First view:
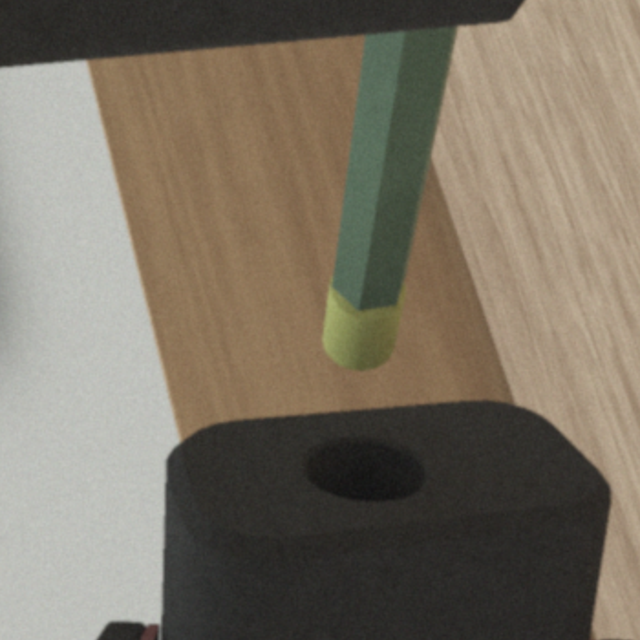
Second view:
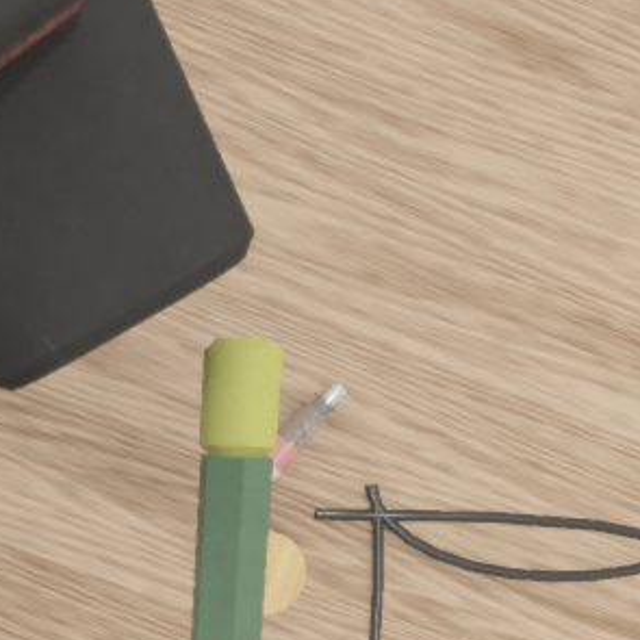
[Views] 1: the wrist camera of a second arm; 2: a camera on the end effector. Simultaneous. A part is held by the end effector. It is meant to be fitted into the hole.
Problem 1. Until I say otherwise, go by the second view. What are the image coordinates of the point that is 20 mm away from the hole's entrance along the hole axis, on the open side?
(203, 515)
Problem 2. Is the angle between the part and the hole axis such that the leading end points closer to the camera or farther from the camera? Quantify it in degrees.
Farther, 13°
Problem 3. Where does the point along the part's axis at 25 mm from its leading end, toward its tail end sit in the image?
(227, 602)
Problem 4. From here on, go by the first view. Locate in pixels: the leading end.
(358, 345)
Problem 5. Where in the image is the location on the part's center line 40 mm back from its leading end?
(409, 46)
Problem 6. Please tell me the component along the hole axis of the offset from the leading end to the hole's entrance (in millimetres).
7.5 mm
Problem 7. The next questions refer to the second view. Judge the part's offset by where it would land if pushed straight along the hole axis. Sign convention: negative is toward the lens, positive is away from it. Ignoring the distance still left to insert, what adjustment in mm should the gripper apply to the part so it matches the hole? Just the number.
-3.4
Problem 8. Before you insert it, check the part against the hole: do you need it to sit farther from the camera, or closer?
Closer
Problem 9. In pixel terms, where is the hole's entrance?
(105, 325)
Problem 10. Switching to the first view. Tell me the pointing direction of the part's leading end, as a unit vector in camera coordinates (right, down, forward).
[-0.10, 0.65, 0.75]
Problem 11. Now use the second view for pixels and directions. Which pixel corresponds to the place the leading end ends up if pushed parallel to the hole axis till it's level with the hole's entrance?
(208, 264)
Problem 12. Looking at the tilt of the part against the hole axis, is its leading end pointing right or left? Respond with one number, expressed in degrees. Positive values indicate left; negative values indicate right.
-30
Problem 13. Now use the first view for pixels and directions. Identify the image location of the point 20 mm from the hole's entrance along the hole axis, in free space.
(383, 268)
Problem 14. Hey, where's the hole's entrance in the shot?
(366, 467)
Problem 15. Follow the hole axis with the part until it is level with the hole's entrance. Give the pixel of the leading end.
(352, 413)
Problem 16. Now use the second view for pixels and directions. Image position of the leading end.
(243, 340)
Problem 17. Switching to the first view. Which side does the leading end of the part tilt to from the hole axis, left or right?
Left
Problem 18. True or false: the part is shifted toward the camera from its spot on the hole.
False
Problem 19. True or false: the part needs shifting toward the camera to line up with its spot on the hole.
True
